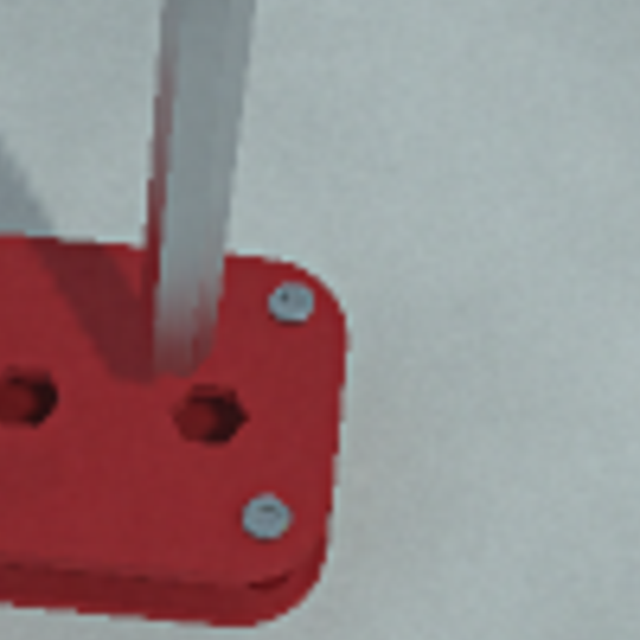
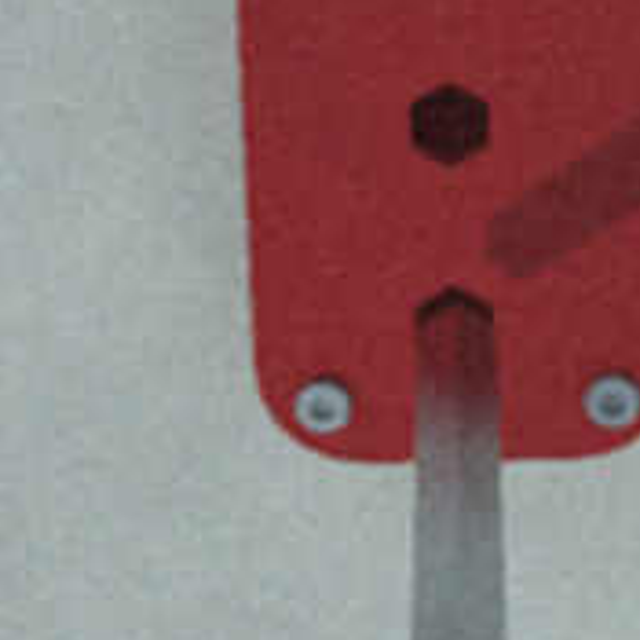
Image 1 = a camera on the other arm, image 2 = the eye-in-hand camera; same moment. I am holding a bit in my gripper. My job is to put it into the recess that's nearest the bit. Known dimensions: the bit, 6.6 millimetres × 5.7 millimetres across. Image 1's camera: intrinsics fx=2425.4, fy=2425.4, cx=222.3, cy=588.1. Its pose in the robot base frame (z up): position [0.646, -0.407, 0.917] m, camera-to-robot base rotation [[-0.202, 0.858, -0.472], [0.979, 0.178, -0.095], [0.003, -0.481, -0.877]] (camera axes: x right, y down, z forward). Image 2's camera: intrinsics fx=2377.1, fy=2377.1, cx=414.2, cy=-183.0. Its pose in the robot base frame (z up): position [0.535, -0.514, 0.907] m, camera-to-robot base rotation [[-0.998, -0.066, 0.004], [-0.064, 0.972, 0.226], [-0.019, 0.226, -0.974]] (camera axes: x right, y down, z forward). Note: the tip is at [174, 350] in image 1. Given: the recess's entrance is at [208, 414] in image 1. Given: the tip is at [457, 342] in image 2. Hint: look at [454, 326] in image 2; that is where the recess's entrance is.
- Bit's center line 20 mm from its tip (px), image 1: [188, 209]
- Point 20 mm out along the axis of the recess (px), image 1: [208, 282]
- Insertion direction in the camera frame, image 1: [0.00, 0.48, 0.88]
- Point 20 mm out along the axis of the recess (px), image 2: [453, 449]
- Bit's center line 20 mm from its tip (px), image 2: [458, 493]
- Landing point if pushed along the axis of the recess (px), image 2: [457, 291]
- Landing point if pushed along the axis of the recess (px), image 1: [175, 408]
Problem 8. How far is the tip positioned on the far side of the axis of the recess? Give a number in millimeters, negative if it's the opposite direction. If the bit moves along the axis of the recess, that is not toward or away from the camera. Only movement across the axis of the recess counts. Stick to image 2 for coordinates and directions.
-3.0
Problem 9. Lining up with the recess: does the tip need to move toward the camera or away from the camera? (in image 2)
Away
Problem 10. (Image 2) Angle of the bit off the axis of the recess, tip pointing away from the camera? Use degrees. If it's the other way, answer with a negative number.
-4.1
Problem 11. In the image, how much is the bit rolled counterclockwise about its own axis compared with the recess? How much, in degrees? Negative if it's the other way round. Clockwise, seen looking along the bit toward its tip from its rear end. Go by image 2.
-1.1
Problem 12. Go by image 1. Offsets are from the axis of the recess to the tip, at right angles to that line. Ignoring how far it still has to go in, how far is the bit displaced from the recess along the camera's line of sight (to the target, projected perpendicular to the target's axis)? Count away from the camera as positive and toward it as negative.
+0.7 mm
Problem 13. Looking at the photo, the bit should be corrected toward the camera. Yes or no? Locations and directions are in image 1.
Yes
